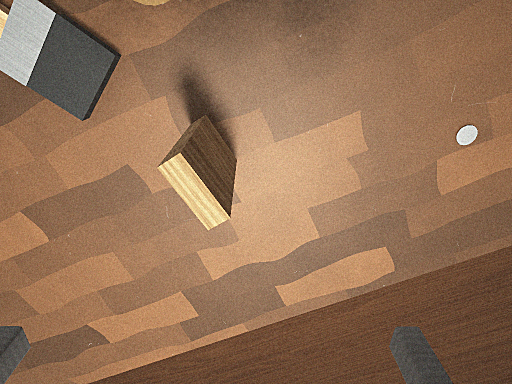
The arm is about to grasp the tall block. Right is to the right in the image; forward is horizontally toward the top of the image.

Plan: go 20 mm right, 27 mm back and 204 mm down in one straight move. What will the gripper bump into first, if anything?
The tall block
